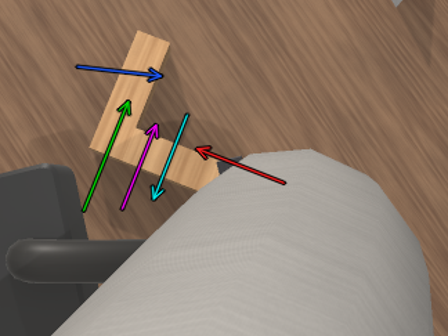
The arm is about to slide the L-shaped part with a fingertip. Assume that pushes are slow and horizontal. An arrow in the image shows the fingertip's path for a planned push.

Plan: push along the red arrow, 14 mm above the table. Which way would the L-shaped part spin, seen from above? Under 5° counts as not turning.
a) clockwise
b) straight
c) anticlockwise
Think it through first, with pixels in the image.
The push goes from (284, 183) to (197, 148).
In the image, it goes mostly left.
The center of mass is at (154, 130).
The push's line passes through the center of mass.
Pushing left, through the center of mass, slides it with almost no turn.
Answer: b
